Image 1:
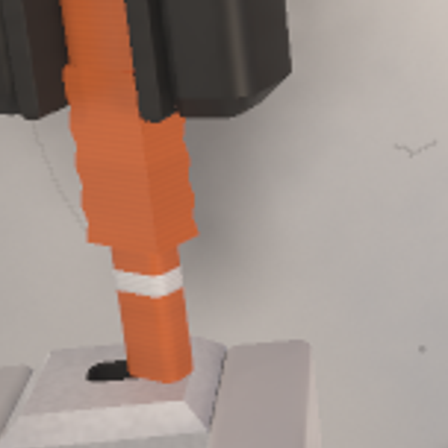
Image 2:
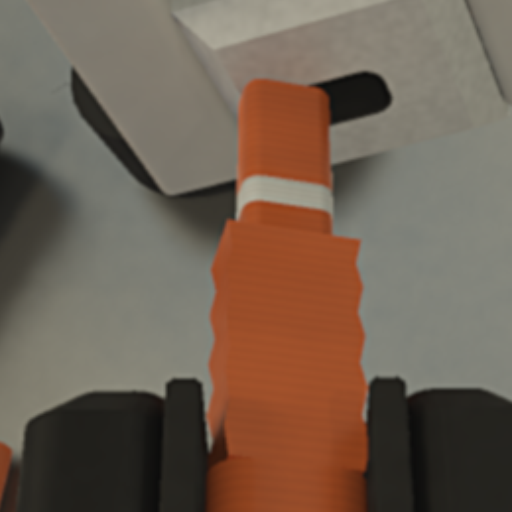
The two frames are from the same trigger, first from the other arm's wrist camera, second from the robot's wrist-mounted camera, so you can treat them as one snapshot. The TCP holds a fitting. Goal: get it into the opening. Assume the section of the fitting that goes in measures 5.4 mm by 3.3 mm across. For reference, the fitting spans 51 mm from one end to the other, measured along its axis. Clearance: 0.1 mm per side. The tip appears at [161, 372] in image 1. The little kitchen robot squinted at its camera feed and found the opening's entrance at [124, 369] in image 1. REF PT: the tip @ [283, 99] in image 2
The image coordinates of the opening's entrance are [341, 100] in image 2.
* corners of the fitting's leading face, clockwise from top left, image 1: [123, 374], [150, 358], [199, 369], [172, 385]
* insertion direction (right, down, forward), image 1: [0.05, 0.95, 0.29]
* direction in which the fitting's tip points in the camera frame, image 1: [0.05, 0.95, 0.29]
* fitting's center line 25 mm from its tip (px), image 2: [286, 454]
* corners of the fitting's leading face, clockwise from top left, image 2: [247, 74], [332, 89], [318, 124], [235, 110]
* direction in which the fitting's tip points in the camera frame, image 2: [-0.01, -0.82, 0.57]
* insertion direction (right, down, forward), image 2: [-0.01, -0.82, 0.57]
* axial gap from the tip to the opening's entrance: 0.2 mm
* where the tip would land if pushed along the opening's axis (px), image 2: [283, 98]
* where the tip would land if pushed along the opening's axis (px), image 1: [161, 373]
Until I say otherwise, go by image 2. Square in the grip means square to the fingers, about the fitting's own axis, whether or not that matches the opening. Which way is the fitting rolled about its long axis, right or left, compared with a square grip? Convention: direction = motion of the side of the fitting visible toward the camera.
right
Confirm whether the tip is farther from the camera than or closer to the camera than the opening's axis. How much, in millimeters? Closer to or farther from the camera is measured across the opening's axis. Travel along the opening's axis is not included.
closer, 0.3 mm
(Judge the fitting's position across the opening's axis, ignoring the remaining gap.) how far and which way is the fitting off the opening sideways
3.6 mm left
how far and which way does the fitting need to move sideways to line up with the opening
3.6 mm right
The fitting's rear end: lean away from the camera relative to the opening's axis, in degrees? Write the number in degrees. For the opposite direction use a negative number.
0.0
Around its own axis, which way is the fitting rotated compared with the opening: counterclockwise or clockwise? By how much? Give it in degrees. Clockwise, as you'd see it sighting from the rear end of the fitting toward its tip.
clockwise, 35.0°
